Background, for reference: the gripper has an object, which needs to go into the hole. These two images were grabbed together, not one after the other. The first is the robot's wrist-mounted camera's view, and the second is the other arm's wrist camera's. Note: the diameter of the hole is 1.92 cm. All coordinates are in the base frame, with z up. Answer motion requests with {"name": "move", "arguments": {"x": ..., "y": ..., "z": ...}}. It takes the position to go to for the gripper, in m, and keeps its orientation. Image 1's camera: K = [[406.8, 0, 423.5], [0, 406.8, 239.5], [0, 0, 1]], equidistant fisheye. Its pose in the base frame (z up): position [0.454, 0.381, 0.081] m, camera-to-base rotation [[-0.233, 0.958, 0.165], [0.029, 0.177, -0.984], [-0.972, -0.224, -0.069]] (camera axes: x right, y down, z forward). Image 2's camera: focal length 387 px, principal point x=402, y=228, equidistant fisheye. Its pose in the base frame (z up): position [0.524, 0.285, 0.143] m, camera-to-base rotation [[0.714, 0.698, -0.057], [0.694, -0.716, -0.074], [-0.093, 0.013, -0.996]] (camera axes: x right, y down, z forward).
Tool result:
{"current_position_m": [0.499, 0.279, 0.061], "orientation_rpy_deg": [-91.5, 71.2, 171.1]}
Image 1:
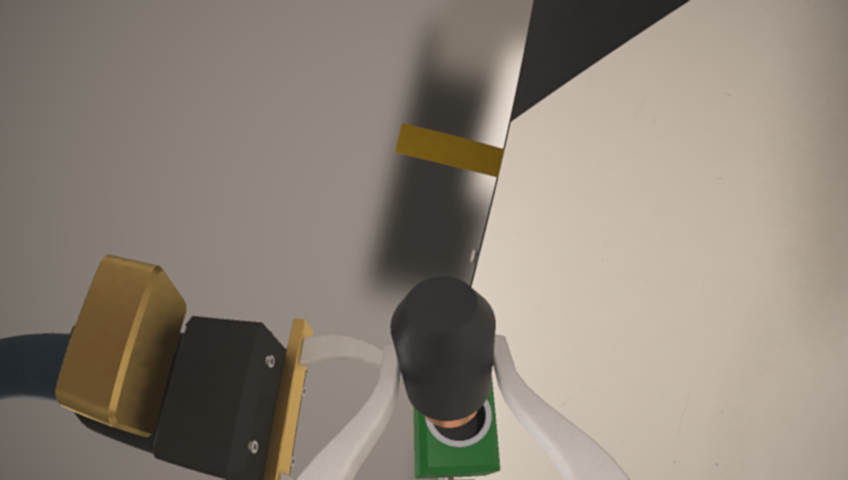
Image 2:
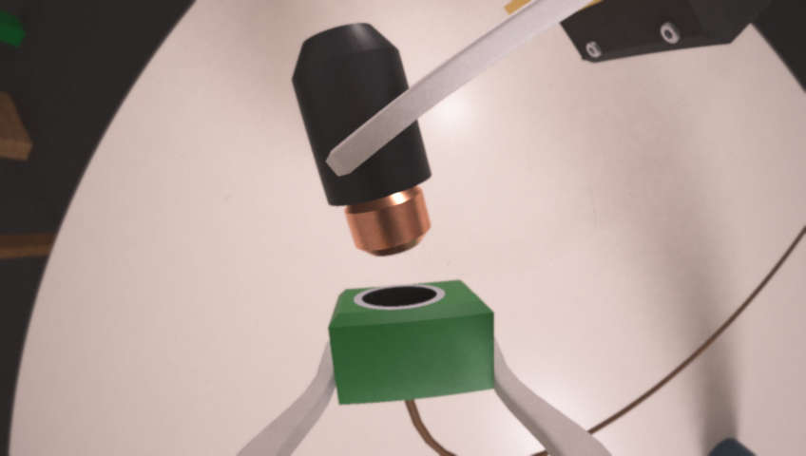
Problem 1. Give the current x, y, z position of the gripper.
[0.499, 0.279, 0.061]
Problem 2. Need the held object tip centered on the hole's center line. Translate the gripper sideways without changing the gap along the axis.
{"name": "move", "arguments": {"x": 0.498, "y": 0.279, "z": 0.056}}
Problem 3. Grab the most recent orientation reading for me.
[-91.5, 71.2, 171.1]
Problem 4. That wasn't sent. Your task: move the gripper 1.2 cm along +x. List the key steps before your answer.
Now at [0.499, 0.279, 0.061]
Move by [0.012, 0.000, 0.000]
x: 0.499 + 0.012 = 0.511
y: 0.279 + 0.000 = 0.279
z: 0.061 + 0.000 = 0.061
Answer: {"name": "move", "arguments": {"x": 0.511, "y": 0.279, "z": 0.061}}
